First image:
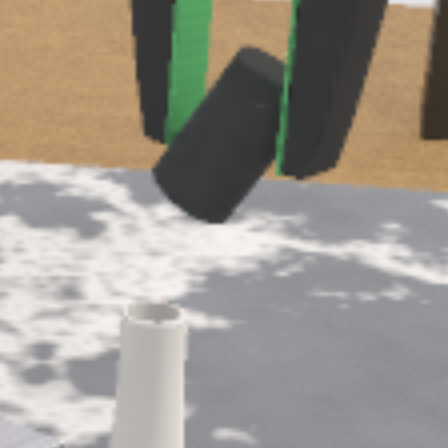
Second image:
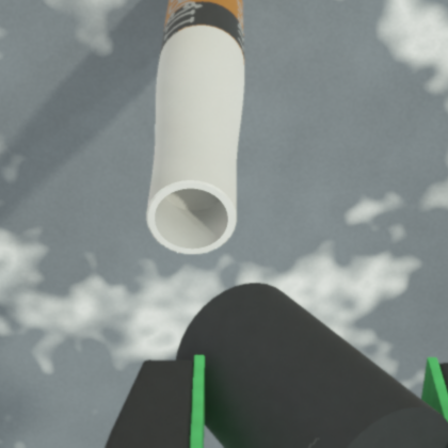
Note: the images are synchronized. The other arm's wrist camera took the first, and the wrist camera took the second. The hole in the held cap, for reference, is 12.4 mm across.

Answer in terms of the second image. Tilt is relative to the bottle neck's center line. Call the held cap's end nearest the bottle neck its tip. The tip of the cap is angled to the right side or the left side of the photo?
It is angled to the left side.
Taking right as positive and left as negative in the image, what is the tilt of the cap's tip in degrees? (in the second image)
-29°
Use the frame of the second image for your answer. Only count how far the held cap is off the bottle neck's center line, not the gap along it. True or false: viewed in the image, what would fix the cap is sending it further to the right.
False
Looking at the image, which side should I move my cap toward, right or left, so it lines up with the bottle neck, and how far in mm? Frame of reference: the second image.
Left, 6 mm
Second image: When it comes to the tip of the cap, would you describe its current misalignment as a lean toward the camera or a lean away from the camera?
Away
